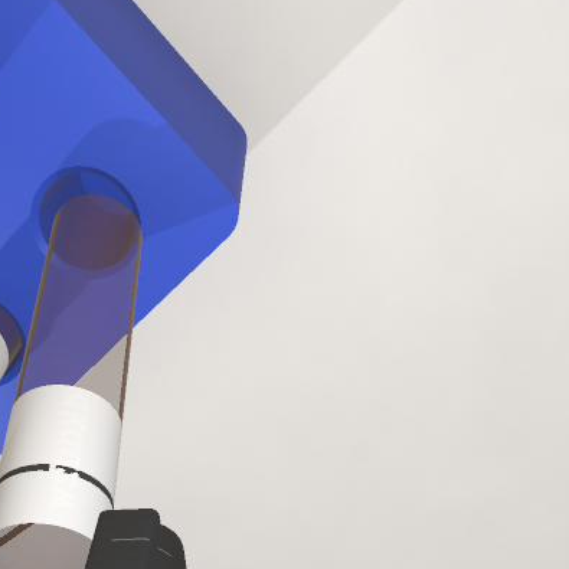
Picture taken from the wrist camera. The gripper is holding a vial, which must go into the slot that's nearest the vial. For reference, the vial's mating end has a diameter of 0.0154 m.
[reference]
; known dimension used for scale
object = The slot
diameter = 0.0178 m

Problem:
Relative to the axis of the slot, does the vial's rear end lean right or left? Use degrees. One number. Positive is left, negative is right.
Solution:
-2
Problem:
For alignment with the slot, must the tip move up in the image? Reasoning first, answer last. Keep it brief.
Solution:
Tip at (98, 231), slot at (86, 224)
Gap along the axis ≈ 7.6 mm
Pushed straight in, it lands at (105, 219)
Its miss has a component of 5.3 px up in the image
Scale that way ≈ 5.6 px/mm
Offset = 5.3 / 5.6 = 0.9 mm
Answer: no
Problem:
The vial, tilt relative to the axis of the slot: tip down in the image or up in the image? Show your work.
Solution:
Tip at (98, 231)
50 mm back along its center line: (63, 446)
If it were straight, that would be at (29, 343)
The difference has a component of 113.4 px down in the image
At about 6.94 px/mm, that's 113.4 / 6.94 = 16.3 mm
Its rear end leans asin(16.3 / 50) = 19° that way, so its tip points up in the image
Answer: up
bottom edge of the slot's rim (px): (90, 272)
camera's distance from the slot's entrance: 16.3 cm
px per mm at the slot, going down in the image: 5.6
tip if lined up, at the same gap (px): (78, 236)
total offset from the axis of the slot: 3.8 mm
